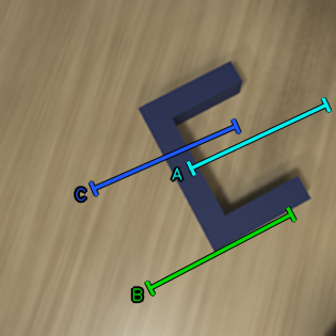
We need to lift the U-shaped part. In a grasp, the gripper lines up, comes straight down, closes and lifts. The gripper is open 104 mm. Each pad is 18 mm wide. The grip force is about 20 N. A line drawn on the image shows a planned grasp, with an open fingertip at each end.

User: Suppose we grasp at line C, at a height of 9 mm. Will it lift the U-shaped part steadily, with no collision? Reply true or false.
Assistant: true
